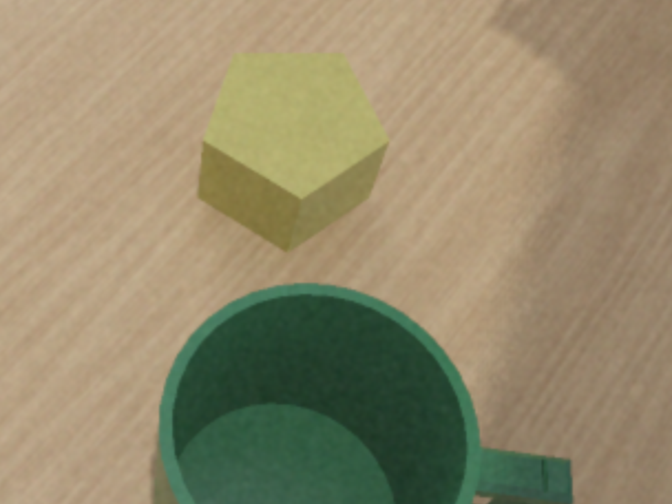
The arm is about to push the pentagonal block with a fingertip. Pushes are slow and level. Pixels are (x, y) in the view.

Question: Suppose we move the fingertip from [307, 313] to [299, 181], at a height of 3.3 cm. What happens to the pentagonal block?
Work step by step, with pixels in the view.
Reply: In the view, it goes mostly up.
The center of mass is at [287, 146]. Projected to the push's height, it's at [291, 126].
The push's line passes through the center of mass.
Pushing up, through the center of mass, slides it with almost no turn.
Answer: It slides along with almost no turn.
